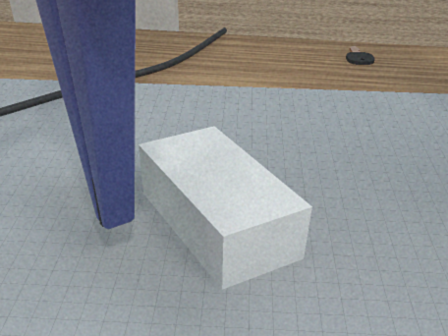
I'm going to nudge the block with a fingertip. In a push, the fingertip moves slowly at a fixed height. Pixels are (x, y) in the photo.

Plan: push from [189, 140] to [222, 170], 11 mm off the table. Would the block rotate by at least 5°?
Yes.
